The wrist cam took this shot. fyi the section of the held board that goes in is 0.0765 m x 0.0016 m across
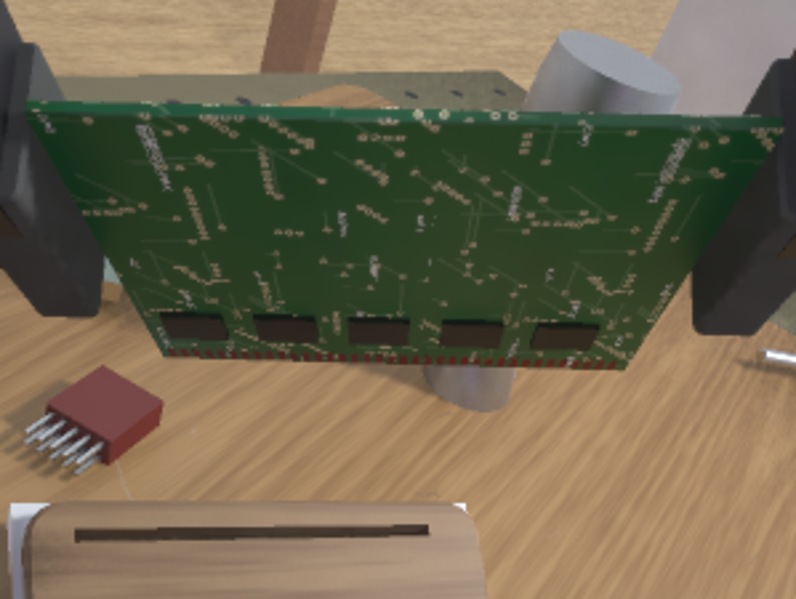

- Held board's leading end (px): (392, 360)
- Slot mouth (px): (266, 532)
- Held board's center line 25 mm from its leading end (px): (395, 289)
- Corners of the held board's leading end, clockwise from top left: (174, 349), (613, 362), (613, 371), (173, 358)
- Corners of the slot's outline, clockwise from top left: (77, 528), (425, 524), (427, 536), (77, 542)
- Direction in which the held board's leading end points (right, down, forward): [0.02, 0.22, 0.98]
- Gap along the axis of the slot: 54.2 mm
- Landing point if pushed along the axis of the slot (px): (289, 471)
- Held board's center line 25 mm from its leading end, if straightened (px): (465, 282)
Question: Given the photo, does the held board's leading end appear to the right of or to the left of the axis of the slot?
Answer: Right
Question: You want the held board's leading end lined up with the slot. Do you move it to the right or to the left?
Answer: Left
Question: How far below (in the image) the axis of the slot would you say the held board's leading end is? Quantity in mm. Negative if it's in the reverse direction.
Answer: -14.7
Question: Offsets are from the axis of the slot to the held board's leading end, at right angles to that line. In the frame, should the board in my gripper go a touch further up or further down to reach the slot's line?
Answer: down
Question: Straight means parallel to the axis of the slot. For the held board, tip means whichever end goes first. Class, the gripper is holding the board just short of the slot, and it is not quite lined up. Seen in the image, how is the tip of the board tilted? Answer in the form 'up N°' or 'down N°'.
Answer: up 6°
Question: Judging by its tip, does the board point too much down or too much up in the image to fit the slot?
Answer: up
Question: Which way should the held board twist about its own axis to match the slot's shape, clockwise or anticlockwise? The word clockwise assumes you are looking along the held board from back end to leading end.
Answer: Anticlockwise
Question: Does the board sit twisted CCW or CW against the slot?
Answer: It sits twisted 9° CW.
